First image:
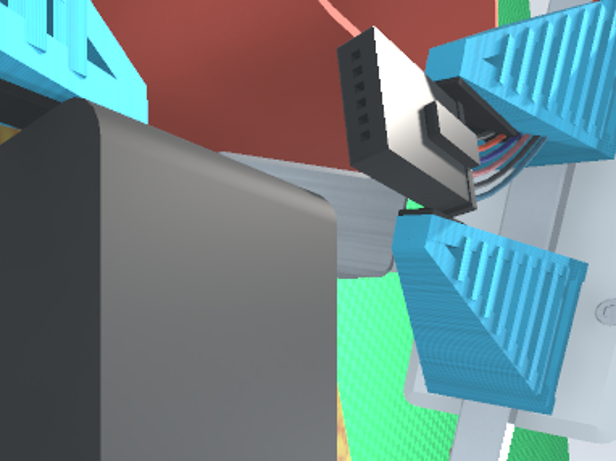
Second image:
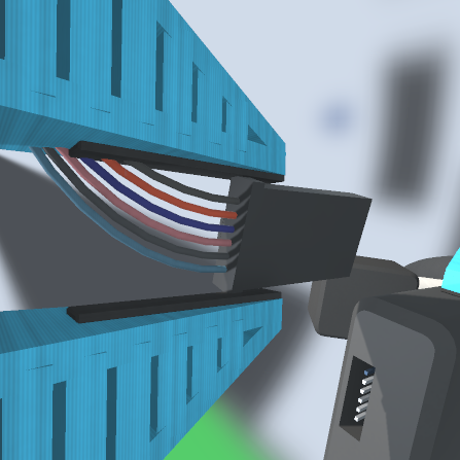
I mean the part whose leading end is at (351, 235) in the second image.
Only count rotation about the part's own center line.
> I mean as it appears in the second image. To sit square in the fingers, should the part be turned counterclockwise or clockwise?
Counterclockwise
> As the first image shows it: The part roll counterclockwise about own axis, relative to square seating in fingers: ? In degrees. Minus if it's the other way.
18
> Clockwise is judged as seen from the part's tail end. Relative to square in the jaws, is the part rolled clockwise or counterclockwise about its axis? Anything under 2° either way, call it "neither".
Clockwise
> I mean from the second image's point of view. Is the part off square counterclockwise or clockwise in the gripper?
Clockwise
